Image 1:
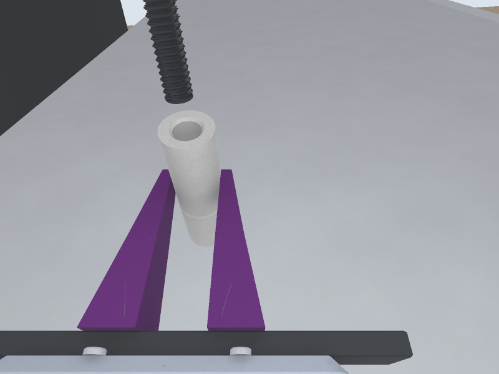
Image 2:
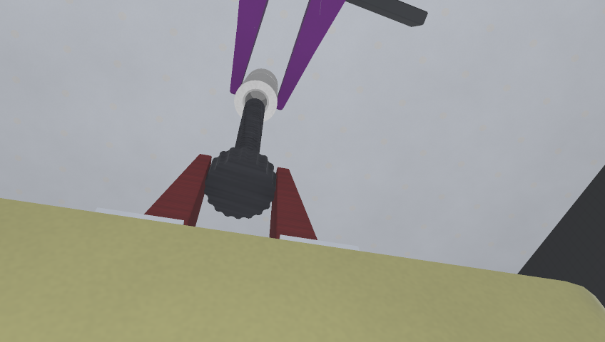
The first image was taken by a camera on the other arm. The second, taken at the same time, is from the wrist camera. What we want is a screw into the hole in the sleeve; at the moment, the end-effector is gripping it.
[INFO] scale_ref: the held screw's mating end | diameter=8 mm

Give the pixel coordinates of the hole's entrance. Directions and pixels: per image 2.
[255, 102]
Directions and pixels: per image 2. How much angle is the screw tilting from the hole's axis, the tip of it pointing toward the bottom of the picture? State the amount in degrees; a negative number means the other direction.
-14
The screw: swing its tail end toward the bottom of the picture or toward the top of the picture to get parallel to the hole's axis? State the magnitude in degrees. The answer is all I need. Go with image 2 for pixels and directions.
Up, 14°
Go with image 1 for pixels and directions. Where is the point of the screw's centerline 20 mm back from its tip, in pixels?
[163, 17]
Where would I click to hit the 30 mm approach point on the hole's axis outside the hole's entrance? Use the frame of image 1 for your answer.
[165, 28]
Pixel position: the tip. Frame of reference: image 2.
[254, 107]
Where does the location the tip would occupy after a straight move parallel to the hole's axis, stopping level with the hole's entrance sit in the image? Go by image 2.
[256, 103]
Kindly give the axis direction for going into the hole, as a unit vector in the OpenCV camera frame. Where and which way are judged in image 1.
[0.00, 0.61, 0.79]
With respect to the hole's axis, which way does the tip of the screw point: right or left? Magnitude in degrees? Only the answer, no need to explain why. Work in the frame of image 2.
Right, 1°
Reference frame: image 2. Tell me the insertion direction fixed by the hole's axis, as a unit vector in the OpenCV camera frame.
[-0.05, -0.30, 0.95]
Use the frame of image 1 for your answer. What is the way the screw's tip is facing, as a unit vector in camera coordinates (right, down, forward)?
[0.06, 0.78, 0.63]
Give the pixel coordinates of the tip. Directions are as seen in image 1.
[179, 98]
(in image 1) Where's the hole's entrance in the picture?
[186, 128]
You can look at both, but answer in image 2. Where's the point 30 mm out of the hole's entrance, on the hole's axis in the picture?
[251, 115]
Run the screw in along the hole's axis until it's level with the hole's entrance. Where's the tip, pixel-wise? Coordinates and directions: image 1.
[185, 128]
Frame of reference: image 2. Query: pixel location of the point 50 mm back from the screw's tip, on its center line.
[242, 176]
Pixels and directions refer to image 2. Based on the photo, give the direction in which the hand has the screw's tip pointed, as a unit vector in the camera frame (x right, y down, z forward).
[-0.02, -0.52, 0.85]
